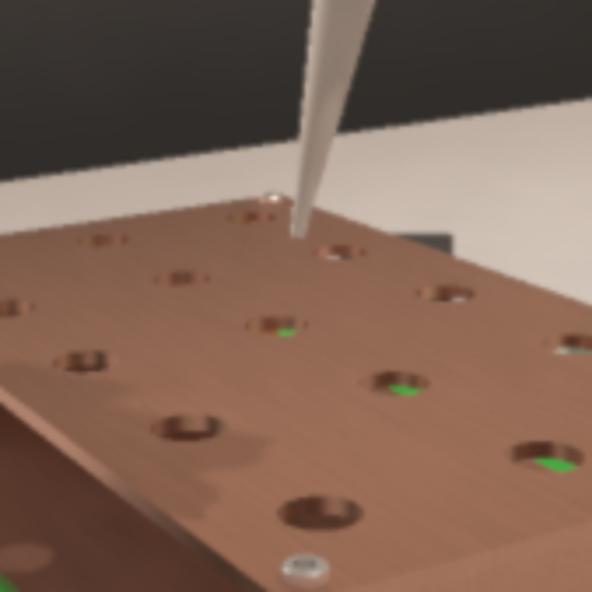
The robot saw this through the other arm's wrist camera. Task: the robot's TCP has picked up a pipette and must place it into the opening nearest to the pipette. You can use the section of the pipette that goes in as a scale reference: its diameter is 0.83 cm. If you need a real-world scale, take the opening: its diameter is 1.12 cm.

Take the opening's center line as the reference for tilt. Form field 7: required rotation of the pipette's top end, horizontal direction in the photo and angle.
Left, 12°
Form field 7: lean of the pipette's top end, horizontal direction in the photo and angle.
Right, 12°
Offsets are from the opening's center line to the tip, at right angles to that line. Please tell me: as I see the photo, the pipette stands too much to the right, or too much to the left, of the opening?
Too much to the left
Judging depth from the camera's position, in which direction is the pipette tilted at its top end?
Away from the camera's position
